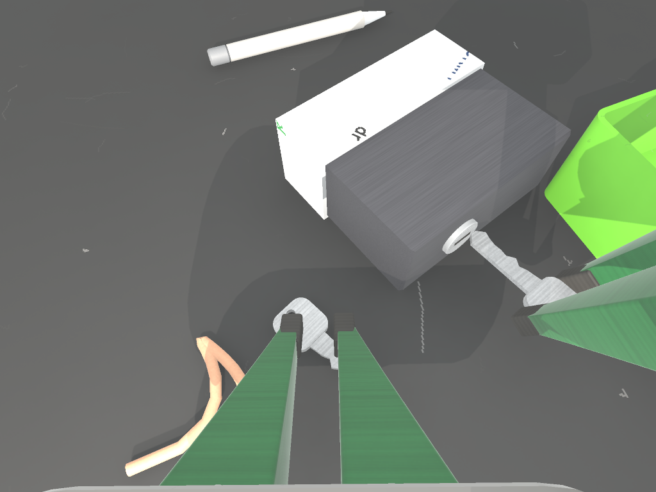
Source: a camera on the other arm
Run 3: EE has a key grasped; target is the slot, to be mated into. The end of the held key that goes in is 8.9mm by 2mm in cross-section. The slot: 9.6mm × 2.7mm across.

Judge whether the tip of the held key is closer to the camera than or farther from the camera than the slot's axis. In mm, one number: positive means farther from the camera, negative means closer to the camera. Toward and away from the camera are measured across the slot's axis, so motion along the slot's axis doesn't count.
0.2
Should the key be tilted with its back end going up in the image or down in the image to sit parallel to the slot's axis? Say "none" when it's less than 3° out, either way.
none
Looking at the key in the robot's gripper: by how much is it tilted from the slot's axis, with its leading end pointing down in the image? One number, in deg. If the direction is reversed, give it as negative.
1
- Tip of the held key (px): (472, 233)
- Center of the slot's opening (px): (462, 238)
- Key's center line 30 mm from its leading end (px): (532, 285)
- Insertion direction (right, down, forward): [-0.61, -0.68, 0.41]
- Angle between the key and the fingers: 66°
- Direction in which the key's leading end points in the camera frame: [-0.62, -0.67, 0.41]
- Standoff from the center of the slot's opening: 1.5 mm
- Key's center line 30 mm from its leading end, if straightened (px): (531, 286)
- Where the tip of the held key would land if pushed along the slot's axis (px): (469, 231)
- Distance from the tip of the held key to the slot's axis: 4.3 mm
